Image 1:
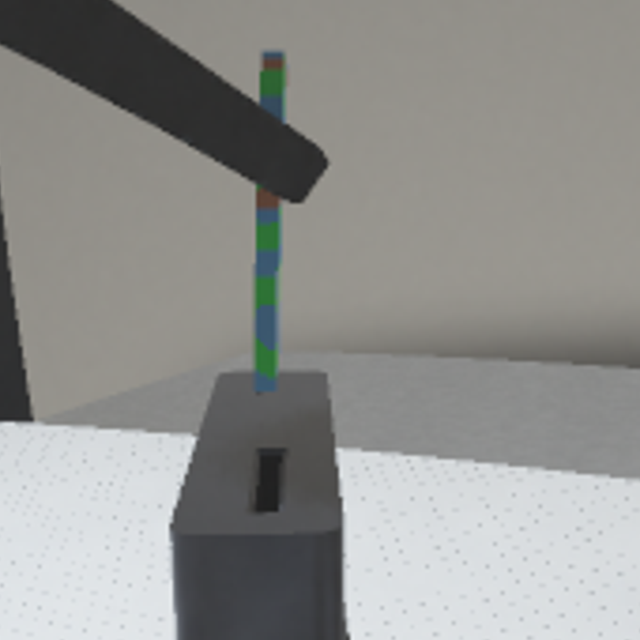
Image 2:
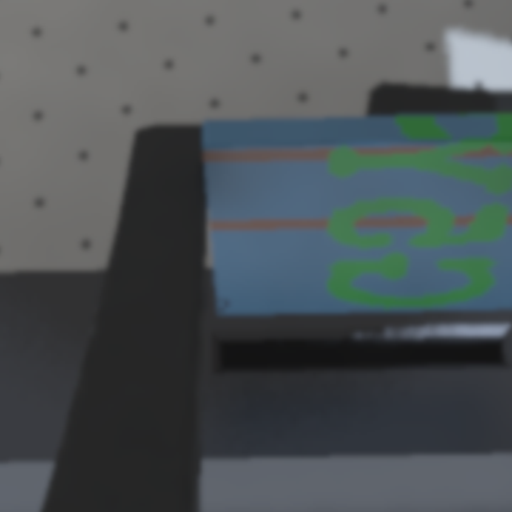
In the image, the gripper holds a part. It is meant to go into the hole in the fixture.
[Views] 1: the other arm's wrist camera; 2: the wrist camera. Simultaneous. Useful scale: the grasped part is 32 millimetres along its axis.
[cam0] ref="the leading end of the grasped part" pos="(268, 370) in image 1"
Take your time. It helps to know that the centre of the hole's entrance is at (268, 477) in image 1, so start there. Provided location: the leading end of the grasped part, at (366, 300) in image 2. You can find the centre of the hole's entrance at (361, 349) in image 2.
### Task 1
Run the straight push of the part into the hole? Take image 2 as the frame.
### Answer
Yes. It's lined up and straight, so guide it straight in.
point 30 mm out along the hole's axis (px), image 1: (269, 191)
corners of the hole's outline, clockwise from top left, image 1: (260, 450), (281, 449), (278, 510), (253, 511)
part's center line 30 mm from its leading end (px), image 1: (275, 78)
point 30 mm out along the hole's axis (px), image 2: (371, 209)
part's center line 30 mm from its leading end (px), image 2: (375, 141)
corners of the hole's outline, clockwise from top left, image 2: (219, 337), (503, 332), (505, 360), (219, 365)
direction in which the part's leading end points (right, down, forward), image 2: [0.02, 0.60, 0.80]
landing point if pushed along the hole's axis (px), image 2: (362, 349)
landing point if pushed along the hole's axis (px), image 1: (268, 478)
